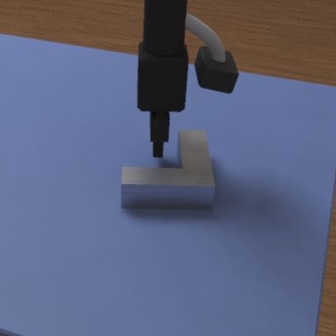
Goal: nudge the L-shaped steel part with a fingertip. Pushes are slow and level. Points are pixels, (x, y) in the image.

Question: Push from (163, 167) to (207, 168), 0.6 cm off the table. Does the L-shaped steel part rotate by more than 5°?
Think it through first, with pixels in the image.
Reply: In the image, it goes mostly right.
The center of mass is at (179, 175). Projected to the push's height, it's at (178, 182).
The push's line passes above the center of mass.
Pushing right, above the center of mass, turns it clockwise.
Answer: Yes
